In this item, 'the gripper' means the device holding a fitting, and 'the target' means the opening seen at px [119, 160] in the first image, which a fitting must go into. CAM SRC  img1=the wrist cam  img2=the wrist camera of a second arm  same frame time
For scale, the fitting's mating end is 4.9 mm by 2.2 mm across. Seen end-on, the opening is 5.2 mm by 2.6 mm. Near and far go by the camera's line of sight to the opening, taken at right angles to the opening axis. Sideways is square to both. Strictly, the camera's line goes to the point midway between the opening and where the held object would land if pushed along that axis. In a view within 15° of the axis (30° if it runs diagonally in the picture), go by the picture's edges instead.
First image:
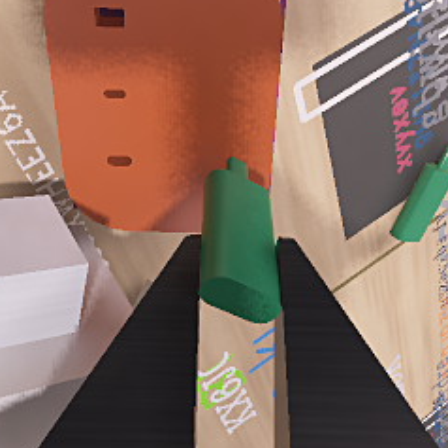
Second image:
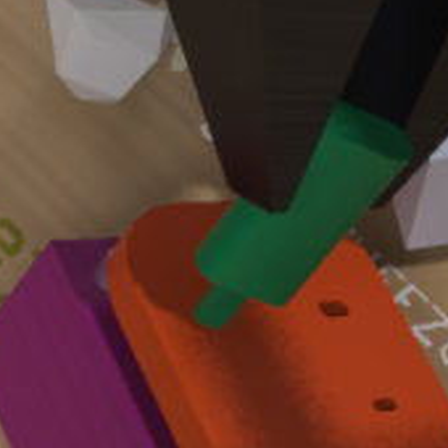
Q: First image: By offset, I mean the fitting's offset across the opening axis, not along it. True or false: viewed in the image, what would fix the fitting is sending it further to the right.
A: False
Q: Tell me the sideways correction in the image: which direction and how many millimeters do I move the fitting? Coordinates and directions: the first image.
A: Left, 24.2 mm
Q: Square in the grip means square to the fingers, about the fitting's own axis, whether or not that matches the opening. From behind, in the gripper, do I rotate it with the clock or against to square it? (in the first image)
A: against
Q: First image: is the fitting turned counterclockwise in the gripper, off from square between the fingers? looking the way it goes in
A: no
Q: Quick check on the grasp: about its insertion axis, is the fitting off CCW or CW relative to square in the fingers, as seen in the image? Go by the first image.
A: CW
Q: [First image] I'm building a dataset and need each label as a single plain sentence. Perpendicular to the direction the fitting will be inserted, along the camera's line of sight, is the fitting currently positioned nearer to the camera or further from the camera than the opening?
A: It is positioned nearer to the camera.
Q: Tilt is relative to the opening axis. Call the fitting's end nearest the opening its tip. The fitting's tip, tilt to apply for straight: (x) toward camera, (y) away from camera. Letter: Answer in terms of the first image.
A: y
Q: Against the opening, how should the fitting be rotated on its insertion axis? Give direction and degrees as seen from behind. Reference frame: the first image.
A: Anticlockwise 29°
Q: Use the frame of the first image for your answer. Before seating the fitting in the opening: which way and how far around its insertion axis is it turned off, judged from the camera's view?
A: clockwise 29°
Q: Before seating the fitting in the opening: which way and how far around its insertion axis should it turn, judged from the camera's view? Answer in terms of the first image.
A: counterclockwise 29°
